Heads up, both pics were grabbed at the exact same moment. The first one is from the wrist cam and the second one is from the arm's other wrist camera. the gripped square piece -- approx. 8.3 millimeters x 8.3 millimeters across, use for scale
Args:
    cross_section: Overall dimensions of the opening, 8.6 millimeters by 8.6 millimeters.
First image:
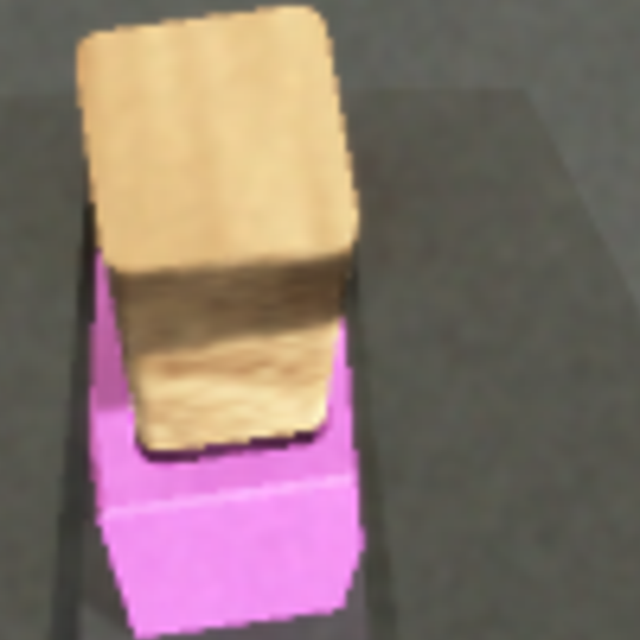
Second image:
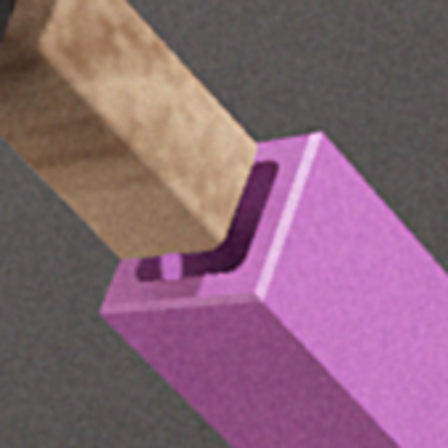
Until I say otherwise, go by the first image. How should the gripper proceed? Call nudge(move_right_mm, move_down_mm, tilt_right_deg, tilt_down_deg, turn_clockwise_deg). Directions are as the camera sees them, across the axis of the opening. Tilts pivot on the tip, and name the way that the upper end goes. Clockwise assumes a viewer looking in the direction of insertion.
nudge(0.0, 0.0, 0, 0, 0)
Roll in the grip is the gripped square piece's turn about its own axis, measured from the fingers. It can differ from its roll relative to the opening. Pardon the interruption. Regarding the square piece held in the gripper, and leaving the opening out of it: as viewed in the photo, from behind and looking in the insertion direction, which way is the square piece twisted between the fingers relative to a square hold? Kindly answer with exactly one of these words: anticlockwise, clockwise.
anticlockwise
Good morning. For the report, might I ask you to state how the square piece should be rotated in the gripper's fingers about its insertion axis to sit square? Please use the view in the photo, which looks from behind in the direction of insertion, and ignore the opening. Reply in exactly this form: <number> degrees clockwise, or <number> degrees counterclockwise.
7 degrees clockwise
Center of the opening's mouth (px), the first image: [221, 360]
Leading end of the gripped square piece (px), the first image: [220, 350]
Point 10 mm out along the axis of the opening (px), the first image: [220, 304]
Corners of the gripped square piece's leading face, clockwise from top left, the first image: [115, 274], [299, 248], [328, 427], [139, 454]
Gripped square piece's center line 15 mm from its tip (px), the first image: [218, 258]
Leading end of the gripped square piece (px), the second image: [187, 201]
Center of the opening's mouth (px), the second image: [205, 220]
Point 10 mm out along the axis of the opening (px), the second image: [109, 119]
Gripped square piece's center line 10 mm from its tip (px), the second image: [89, 98]
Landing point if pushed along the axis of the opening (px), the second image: [205, 220]
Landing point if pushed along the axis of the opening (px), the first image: [221, 360]
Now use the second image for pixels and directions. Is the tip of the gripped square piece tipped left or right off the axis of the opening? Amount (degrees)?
0°
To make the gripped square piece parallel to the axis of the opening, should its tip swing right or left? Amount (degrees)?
0°
